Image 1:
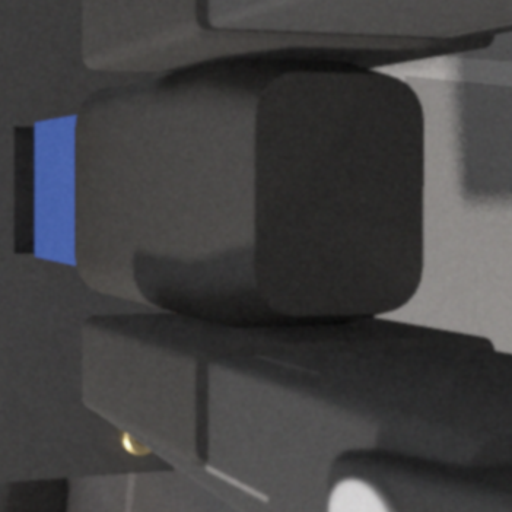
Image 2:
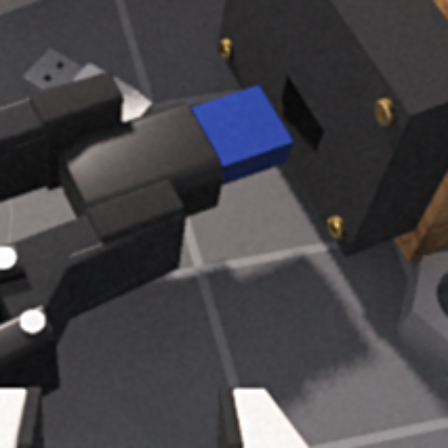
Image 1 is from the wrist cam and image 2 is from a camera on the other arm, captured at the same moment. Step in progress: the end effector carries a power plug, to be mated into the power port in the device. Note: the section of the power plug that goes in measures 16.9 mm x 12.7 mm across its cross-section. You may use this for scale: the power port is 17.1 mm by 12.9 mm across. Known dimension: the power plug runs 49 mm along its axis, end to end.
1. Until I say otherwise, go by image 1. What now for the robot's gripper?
It's lined up and straight, so push it straight in.

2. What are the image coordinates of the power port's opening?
(59,189)

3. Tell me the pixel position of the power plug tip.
(81,189)

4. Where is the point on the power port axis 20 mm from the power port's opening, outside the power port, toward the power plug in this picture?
(126,189)

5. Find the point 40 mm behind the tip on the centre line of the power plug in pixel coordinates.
(271,192)

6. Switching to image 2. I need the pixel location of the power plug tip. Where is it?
(271,130)

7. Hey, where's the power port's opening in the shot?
(300,119)

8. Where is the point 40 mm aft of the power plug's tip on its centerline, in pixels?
(111,185)

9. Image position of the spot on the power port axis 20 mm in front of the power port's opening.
(222,147)

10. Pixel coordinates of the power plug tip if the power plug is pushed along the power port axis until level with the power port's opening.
(300,119)

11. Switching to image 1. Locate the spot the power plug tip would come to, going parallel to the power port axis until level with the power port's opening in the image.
(59,189)
